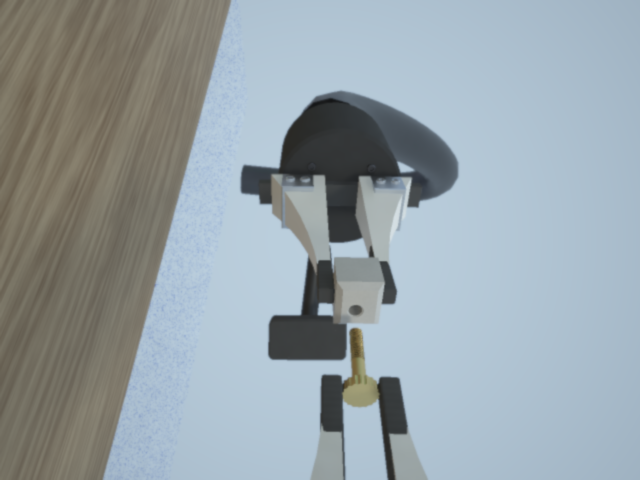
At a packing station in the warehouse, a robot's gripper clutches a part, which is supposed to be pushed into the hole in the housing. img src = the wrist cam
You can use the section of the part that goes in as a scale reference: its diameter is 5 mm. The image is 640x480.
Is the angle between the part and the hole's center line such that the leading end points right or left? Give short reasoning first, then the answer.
Leading end at [355, 331]
20 mm back along its center line: [358, 375]
If it were straight, that would be at [361, 374]
The difference has a component of 3.0 px left
At about 3.03 px/mm, that's 3.0 / 3.03 = 1.0 mm
Its rear end leans asin(1.0 / 20) = 3° that way, so its leading end points right
Answer: right

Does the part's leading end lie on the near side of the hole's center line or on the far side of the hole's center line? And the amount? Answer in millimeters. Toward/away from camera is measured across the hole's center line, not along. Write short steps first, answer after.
Leading end at [355, 331], hole at [355, 311]
Gap along the axis ≈ 7.9 mm
Pushed straight in, it lands at [353, 317]
Its miss has a component of 5.8 px to the far side
Scale that way ≈ 1.98 px/mm
Offset = 5.8 / 1.98 = 2.9 mm
Answer: far side, 2.9 mm

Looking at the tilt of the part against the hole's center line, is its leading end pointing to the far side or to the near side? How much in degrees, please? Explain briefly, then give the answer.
Leading end at [355, 331]
20 mm back along its center line: [358, 375]
If it were straight, that would be at [361, 374]
The difference has a component of 0.9 px to the far side
At about 2.08 px/mm, that's 0.9 / 2.08 = 0.4 mm
Its rear end leans asin(0.4 / 20) = 1° that way, so its leading end points to the near side
Answer: near side, 1°

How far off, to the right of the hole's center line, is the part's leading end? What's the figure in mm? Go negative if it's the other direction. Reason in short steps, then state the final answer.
Leading end at [355, 331], hole at [355, 311]
Gap along the axis ≈ 7.9 mm
Pushed straight in, it lands at [353, 317]
Its miss has a component of 2.8 px left
Scale that way ≈ 2.61 px/mm
Offset = 2.8 / 2.61 = 1.1 mm
Answer: -1.1

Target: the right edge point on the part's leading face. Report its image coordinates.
[362, 331]

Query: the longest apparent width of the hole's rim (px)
14 px

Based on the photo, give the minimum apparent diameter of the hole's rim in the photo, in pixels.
10 px

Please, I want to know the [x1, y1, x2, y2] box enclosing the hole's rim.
[348, 305, 362, 316]

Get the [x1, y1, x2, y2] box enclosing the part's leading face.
[349, 327, 362, 336]
